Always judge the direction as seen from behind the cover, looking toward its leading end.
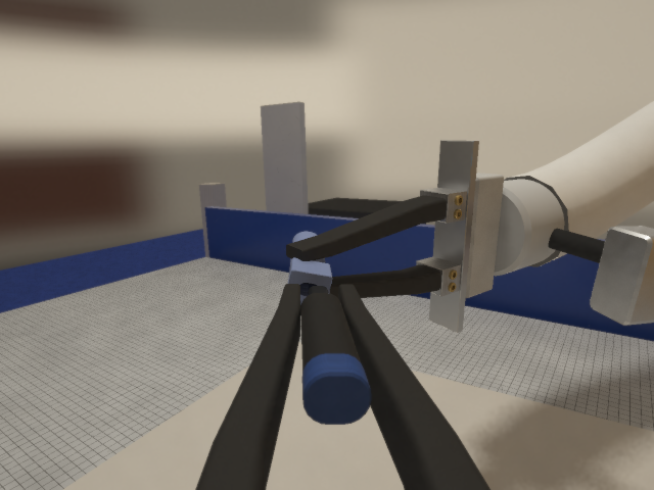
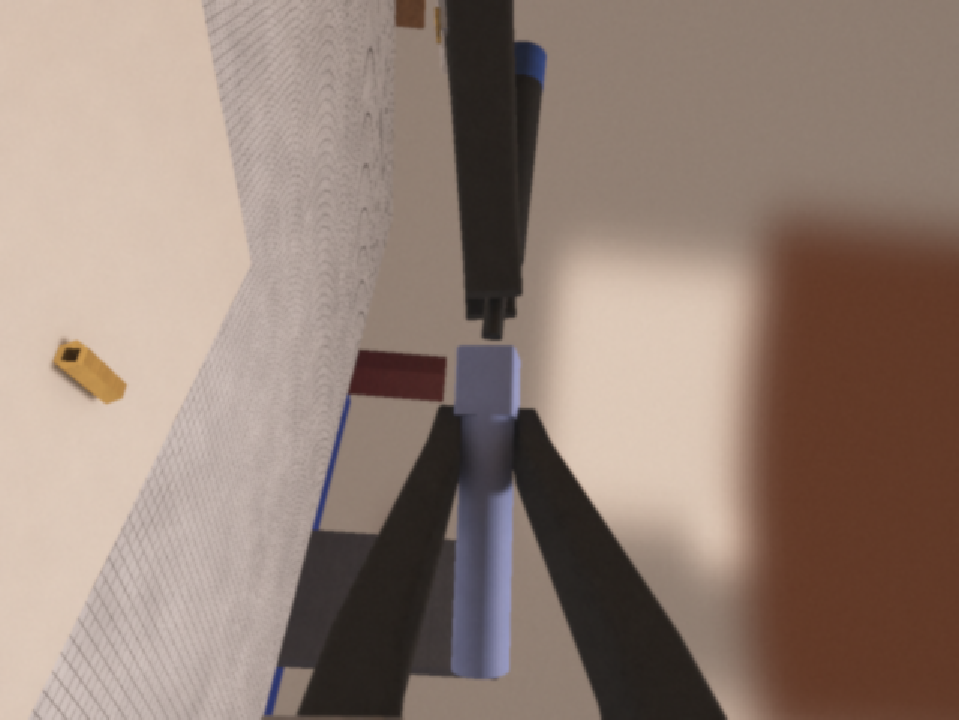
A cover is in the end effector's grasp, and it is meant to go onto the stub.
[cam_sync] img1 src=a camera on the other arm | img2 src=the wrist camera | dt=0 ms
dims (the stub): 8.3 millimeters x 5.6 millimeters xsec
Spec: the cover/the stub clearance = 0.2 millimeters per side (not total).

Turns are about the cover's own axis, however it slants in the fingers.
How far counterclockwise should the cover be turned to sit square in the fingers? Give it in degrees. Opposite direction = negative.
-12

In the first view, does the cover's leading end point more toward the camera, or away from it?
toward
